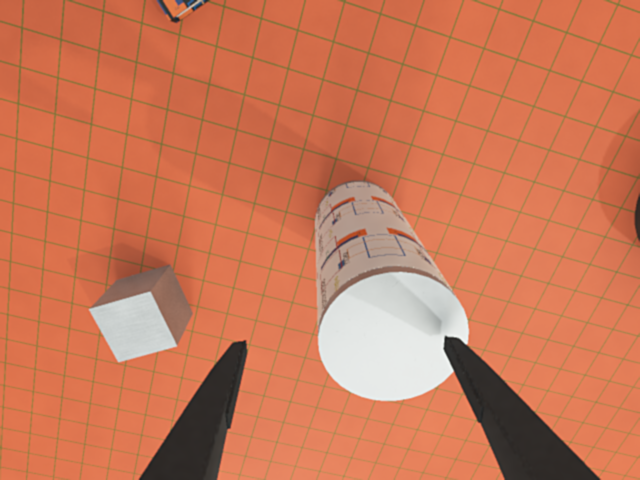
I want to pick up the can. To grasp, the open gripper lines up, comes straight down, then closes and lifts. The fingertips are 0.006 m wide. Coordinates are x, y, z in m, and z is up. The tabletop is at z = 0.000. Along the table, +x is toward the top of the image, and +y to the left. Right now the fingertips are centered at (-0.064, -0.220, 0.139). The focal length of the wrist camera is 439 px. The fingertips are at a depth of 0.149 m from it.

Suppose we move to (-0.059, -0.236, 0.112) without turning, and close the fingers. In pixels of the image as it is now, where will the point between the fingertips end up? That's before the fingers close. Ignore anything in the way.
(381, 294)

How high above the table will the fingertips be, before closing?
0.112 m

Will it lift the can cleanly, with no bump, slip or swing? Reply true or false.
true
